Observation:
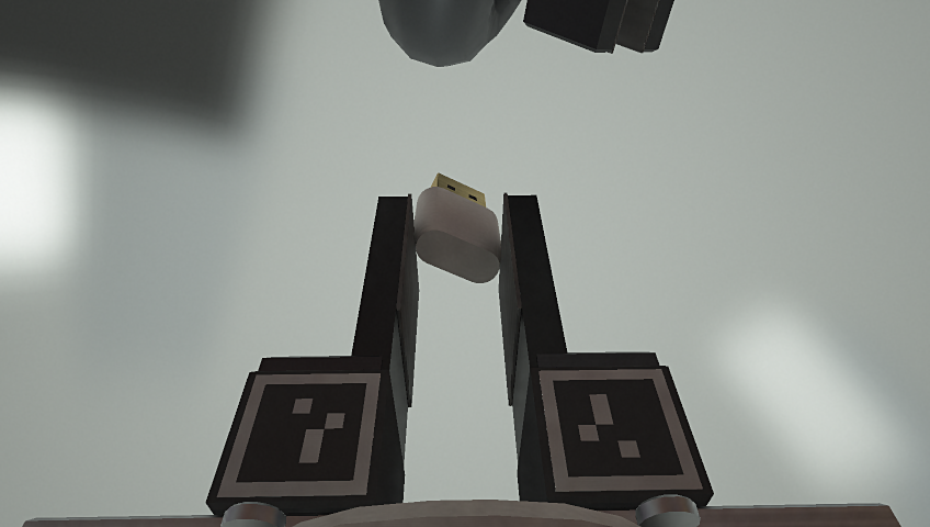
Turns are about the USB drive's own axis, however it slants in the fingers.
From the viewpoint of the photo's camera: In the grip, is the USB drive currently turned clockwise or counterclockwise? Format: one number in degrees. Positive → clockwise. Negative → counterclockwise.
27
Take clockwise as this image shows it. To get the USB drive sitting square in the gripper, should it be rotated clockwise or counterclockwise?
Counterclockwise
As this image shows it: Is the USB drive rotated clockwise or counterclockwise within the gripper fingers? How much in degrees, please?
Clockwise, 27°
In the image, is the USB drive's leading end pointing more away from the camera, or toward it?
Away
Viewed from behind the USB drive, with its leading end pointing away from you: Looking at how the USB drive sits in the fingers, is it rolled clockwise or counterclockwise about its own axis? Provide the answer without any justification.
Clockwise
